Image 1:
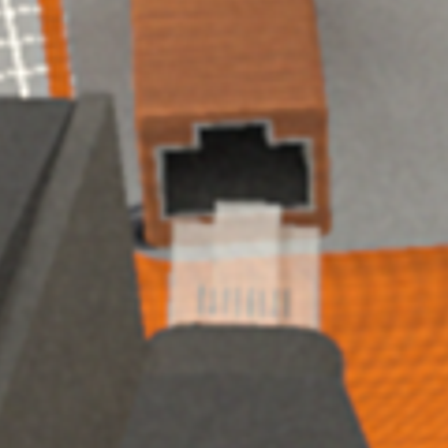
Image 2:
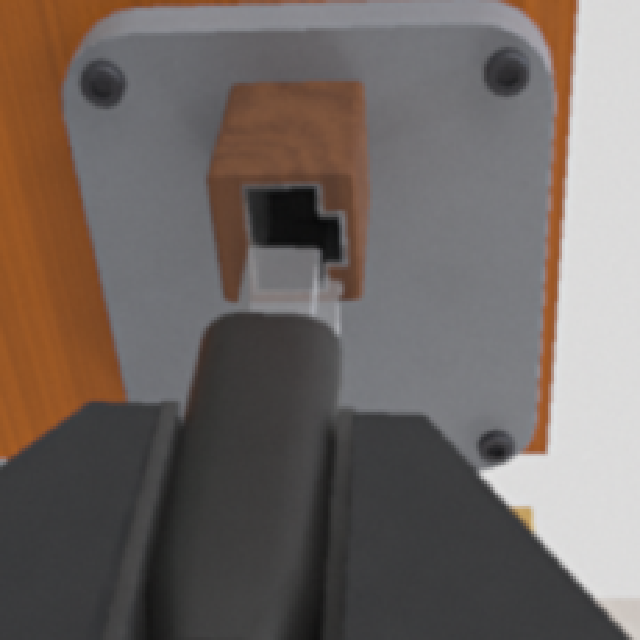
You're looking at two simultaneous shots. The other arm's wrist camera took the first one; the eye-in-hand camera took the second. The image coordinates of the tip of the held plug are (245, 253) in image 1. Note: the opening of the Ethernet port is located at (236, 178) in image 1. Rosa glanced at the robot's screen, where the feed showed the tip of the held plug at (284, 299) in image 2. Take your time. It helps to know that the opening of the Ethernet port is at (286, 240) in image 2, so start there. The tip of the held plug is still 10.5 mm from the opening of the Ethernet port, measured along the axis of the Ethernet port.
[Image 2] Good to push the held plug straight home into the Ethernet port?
No. Tilt the held plug's back end 4.1° away from the camera, pivoting on its tip. Roll it 4.5° counterclockwise, as seen from its back end. Shift the held plug 0.7 mm left. Then guide it straight in.
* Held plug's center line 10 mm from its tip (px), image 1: (243, 335)
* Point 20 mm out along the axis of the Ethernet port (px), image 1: (248, 339)
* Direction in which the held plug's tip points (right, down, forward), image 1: [-0.11, -0.66, 0.74]
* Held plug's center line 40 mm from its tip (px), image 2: (246, 573)
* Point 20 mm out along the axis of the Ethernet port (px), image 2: (267, 354)
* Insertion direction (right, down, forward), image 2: [0.04, -0.68, 0.73]
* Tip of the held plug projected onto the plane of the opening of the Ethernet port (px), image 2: (293, 242)
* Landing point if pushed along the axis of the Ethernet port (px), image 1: (239, 172)
